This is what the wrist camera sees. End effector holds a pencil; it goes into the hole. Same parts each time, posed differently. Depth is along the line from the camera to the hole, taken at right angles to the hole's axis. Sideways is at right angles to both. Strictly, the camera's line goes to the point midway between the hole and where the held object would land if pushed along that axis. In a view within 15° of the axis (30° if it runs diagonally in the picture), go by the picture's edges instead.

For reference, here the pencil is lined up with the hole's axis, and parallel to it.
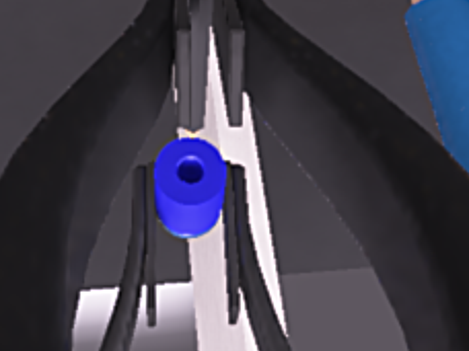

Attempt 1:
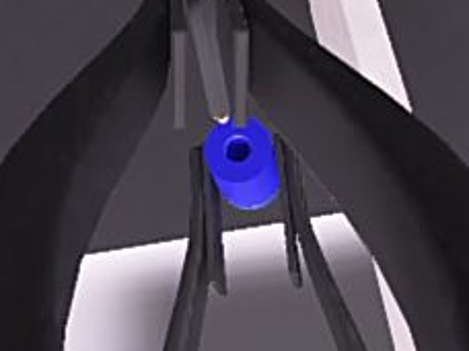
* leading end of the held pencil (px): [223, 122]
